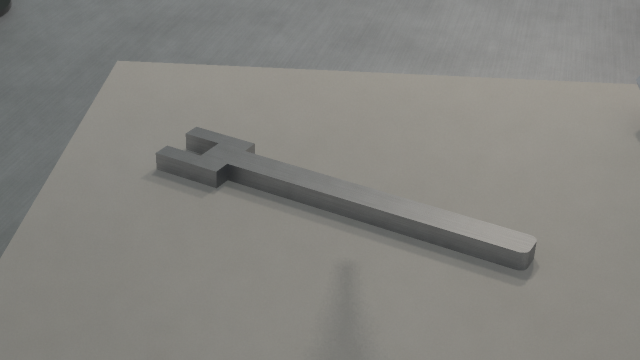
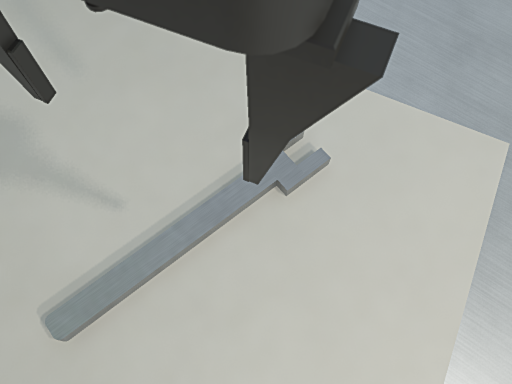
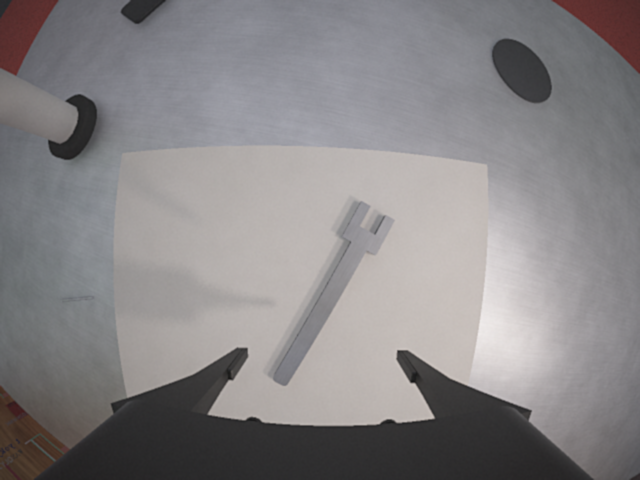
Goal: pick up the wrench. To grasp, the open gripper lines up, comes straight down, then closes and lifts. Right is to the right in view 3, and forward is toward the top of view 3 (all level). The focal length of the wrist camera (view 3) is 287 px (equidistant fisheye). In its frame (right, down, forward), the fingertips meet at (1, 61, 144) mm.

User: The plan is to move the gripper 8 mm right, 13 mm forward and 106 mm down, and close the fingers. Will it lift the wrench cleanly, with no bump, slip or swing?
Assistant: No

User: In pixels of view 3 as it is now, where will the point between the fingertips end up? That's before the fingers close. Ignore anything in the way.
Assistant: (331, 294)

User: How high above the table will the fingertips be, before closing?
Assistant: 15 mm
